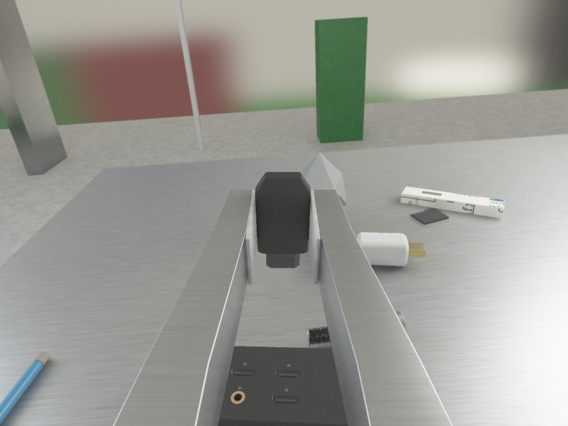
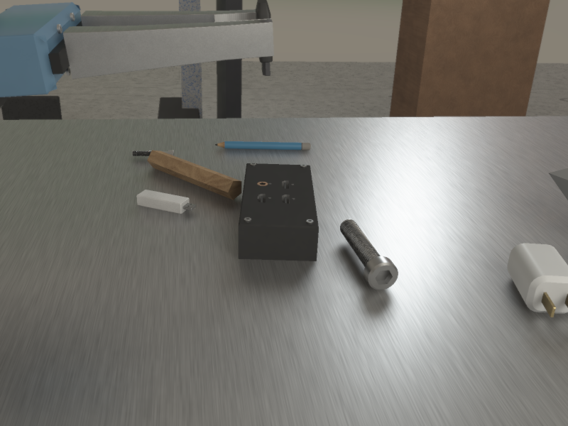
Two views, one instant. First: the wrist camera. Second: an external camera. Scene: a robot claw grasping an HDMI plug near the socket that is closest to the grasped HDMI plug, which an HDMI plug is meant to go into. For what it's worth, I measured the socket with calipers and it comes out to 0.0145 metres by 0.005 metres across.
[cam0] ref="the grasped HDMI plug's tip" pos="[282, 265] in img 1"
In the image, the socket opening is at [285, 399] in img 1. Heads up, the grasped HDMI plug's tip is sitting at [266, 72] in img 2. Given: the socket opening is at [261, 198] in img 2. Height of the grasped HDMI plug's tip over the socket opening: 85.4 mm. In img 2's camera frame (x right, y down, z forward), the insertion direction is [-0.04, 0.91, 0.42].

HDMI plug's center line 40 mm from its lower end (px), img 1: [282, 180]

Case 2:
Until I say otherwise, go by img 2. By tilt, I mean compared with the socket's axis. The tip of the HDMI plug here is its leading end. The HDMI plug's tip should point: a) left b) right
a

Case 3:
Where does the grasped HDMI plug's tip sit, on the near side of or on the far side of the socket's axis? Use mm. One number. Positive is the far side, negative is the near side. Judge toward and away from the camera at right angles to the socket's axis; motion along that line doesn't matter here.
-4

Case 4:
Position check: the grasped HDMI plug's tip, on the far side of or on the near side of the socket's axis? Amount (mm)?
near side, 4 mm
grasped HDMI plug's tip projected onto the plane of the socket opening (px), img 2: [262, 200]
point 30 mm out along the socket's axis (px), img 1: [282, 358]

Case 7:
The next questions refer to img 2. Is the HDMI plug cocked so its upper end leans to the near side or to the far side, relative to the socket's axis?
near side

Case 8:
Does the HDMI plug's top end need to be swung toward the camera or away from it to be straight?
The top end needs to be swung away from the camera.
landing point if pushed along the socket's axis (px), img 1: [292, 398]
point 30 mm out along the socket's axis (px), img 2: [262, 156]
